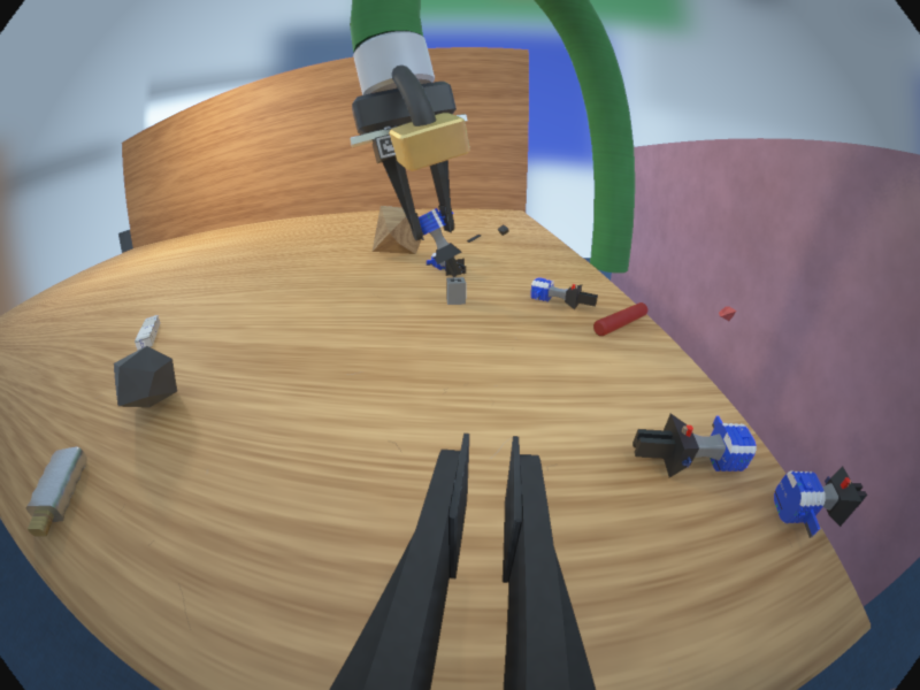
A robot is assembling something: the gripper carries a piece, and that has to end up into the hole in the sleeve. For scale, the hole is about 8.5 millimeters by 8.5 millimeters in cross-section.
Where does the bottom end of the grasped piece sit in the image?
(457, 274)

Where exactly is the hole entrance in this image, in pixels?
(455, 280)

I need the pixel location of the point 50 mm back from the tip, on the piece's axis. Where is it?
(429, 219)

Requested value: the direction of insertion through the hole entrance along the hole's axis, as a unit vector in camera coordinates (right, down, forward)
[0.00, 0.89, 0.46]

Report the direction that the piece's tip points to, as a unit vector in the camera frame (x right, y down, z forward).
[0.44, 0.83, 0.34]

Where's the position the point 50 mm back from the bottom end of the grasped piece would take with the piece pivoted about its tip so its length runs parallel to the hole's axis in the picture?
(457, 212)

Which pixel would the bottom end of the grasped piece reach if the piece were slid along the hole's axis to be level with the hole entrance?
(457, 280)

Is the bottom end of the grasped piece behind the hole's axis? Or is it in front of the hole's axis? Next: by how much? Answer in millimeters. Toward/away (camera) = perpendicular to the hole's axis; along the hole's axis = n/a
Hard to tell from this view: probably between 8.0 mm in front and 6.0 mm behind. A closer look or another angle would help.

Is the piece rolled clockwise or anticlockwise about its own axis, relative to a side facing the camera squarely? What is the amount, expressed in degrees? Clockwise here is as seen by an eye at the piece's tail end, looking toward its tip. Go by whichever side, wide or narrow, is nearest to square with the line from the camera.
Can't tell exactly from this view: probably between 17° clockwise and 36° anticlockwise. A closer look or another angle would help.

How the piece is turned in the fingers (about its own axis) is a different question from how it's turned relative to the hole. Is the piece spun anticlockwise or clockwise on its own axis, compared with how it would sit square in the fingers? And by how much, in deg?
Can't tell exactly from this view: somewhere between 42° clockwise and 11° anticlockwise. A closer look or another angle would help.

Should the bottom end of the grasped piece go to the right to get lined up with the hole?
no

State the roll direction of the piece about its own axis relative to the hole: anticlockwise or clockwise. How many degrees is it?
Unclear from this view: somewhere between 14° clockwise and 39° anticlockwise. A closer look or another angle would help.

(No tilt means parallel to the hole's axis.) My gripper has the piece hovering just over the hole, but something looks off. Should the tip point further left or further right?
Further left.

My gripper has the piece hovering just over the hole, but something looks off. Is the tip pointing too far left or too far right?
Too far right.

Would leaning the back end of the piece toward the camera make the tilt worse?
No

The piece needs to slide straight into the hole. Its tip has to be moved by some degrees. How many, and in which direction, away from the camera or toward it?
6 degrees, away from the camera.

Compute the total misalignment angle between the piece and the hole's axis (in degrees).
27°
